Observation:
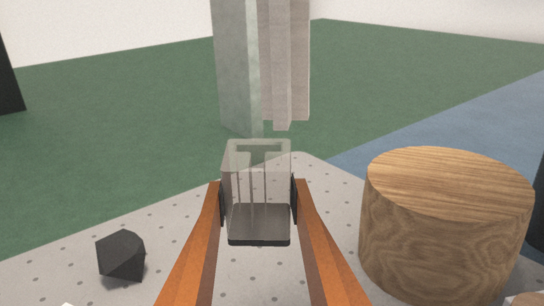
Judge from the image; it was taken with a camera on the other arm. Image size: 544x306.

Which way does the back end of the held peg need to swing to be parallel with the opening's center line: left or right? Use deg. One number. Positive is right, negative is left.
1

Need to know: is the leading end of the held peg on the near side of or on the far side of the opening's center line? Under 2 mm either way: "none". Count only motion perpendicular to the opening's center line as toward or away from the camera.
Far side

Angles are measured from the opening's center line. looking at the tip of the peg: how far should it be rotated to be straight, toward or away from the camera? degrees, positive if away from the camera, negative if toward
+6°
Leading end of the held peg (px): (283, 122)
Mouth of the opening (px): (257, 153)
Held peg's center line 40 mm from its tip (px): (281, 18)
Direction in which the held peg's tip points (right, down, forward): [0.05, 0.89, 0.46]
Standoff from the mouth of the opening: 11 mm
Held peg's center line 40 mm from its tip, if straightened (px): (283, 20)
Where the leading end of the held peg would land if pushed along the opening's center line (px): (283, 146)
